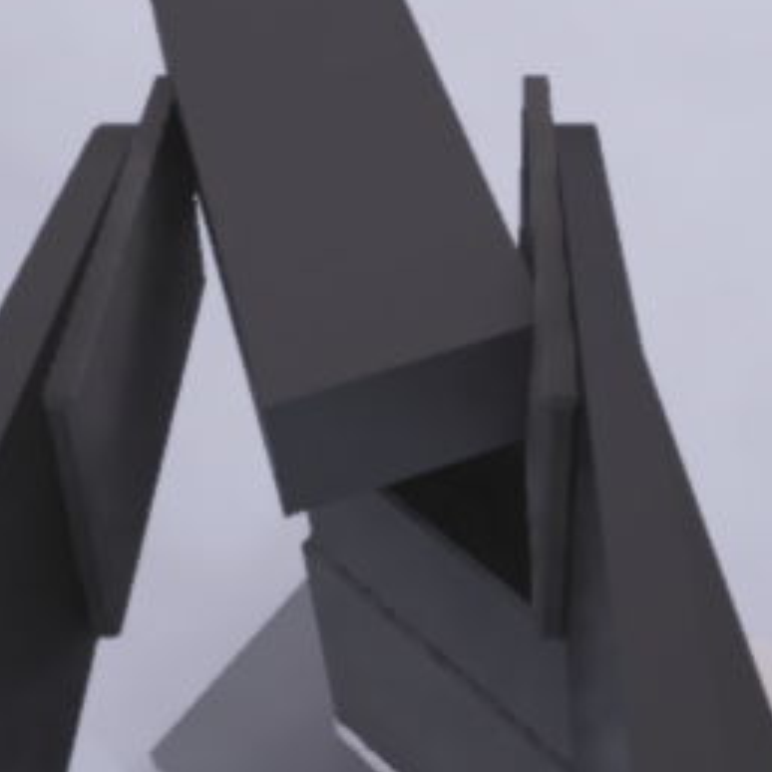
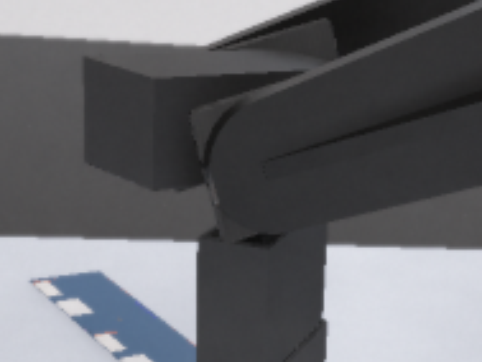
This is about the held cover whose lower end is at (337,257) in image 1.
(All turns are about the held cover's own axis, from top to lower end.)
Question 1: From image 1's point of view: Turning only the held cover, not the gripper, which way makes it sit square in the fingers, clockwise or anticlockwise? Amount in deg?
20 degrees clockwise
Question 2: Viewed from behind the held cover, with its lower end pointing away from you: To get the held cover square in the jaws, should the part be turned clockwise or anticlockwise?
clockwise
